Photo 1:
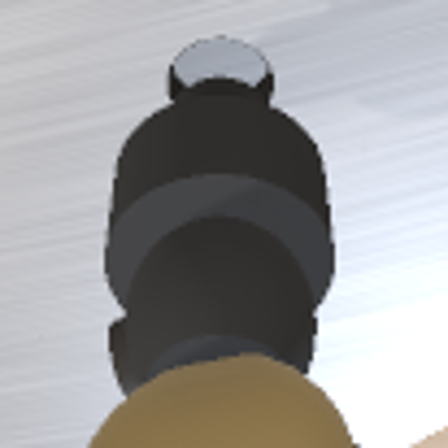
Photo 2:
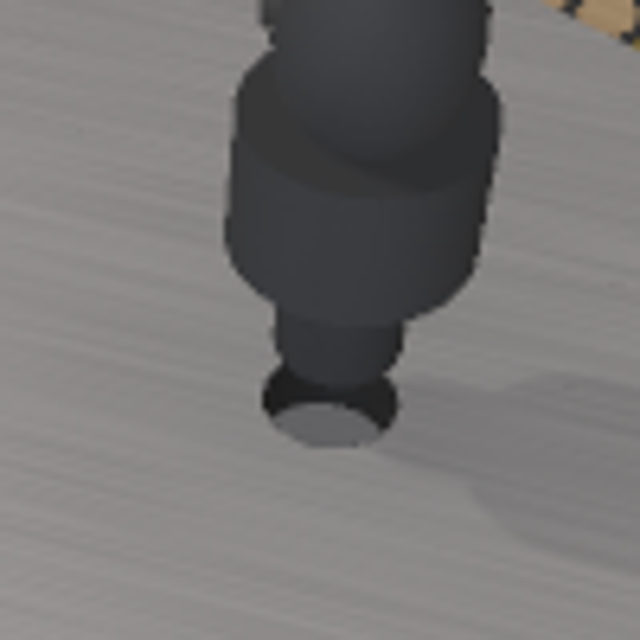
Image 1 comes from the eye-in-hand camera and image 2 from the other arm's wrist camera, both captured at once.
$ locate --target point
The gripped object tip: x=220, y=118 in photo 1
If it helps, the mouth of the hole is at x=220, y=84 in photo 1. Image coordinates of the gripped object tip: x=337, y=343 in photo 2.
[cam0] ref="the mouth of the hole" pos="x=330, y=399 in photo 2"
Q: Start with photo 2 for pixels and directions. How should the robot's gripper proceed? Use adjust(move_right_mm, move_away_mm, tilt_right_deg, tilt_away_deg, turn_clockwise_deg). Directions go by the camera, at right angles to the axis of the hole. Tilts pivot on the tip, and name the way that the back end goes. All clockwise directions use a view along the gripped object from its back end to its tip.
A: adjust(0.1, 0.1, 0, 0, 0)
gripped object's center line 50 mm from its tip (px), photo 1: x=219, y=380
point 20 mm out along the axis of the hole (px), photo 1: x=220, y=166
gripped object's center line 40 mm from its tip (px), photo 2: x=378, y=38
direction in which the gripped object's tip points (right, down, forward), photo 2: [0.01, 0.61, 0.79]
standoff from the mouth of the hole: 8.7 mm
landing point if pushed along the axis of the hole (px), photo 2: x=329, y=400
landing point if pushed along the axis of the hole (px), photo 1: x=220, y=85
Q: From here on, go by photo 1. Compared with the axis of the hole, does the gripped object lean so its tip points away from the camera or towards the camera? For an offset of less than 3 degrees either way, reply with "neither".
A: neither
